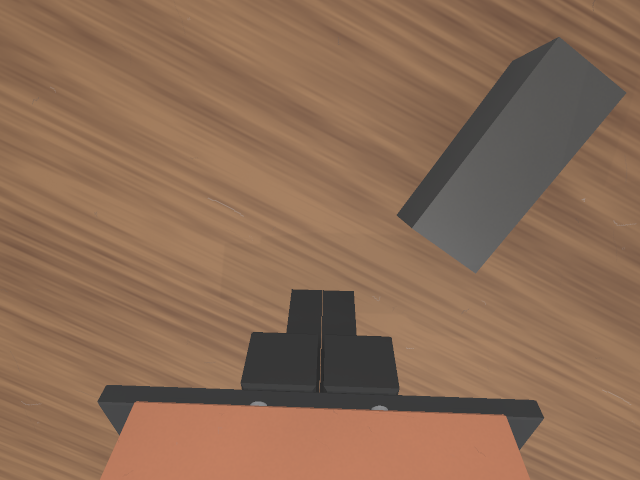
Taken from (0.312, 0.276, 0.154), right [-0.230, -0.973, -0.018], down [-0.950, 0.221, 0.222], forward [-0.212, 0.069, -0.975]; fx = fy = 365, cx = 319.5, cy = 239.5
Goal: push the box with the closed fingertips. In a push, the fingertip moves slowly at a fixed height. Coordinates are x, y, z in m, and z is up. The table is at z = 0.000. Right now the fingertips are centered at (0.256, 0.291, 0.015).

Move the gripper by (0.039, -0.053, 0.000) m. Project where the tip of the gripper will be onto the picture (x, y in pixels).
(435, 179)

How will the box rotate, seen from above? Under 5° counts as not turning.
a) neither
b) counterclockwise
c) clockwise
c
